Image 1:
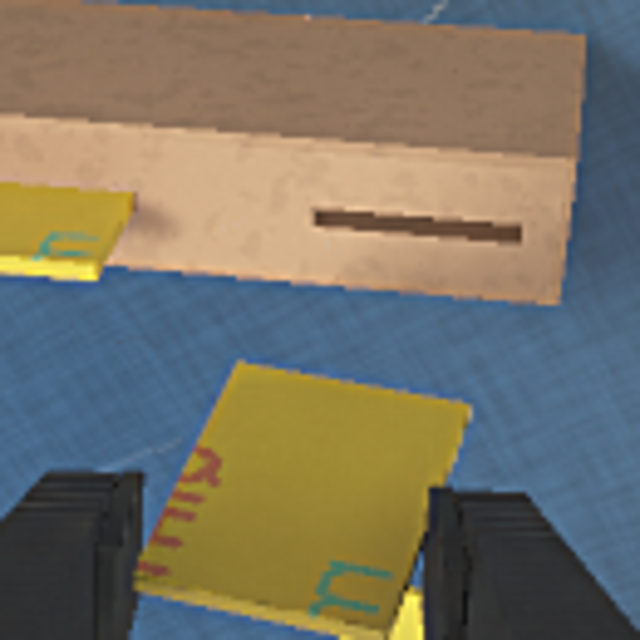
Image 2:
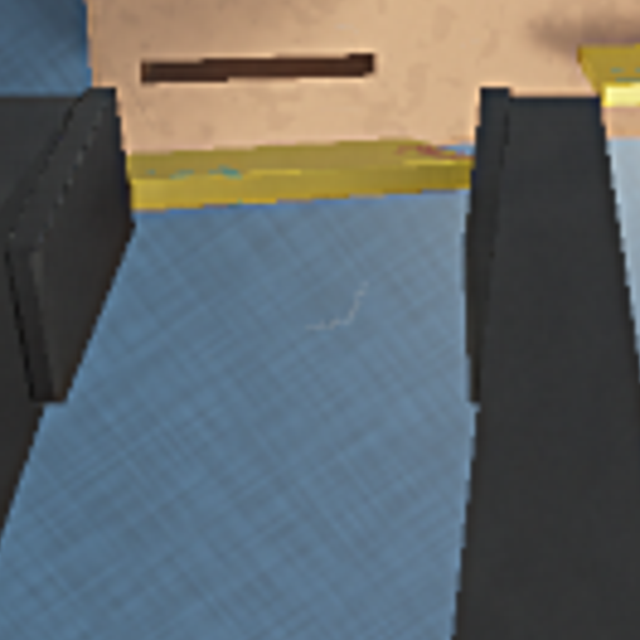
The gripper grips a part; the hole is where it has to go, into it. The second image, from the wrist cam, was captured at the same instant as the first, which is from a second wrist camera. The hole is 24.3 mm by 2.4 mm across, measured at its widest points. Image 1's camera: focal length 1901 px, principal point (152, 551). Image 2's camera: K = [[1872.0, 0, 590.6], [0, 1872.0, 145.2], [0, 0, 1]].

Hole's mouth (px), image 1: (416, 226)
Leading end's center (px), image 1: (352, 389)
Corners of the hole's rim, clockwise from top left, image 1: (313, 207), (523, 225), (520, 244), (312, 226)
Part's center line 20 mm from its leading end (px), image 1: (295, 521)
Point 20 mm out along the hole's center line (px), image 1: (398, 304)
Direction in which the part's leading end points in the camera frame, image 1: [0.34, -0.68, 0.65]
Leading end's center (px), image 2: (268, 158)
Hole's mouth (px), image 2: (259, 68)
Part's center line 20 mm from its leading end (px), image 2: (292, 173)
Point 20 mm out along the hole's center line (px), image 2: (249, 110)
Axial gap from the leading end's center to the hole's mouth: 39.2 mm
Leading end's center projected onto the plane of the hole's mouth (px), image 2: (284, 67)
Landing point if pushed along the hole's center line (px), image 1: (394, 224)

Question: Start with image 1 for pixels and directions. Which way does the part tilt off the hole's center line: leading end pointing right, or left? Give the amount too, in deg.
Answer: 6° right

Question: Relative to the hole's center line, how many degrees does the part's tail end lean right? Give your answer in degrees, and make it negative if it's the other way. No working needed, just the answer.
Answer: -6

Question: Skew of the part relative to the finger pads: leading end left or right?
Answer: Right

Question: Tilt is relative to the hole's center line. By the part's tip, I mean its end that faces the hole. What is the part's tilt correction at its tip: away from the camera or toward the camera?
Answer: The tip needs 11° away from the camera.

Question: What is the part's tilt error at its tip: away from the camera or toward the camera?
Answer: The tip is off by 11° toward the camera.

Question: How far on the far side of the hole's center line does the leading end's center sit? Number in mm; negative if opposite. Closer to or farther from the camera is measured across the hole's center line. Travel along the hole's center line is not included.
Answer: 0.4

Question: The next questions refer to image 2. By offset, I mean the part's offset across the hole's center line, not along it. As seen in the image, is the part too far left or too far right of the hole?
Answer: Too far right

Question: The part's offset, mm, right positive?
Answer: 2.6 mm
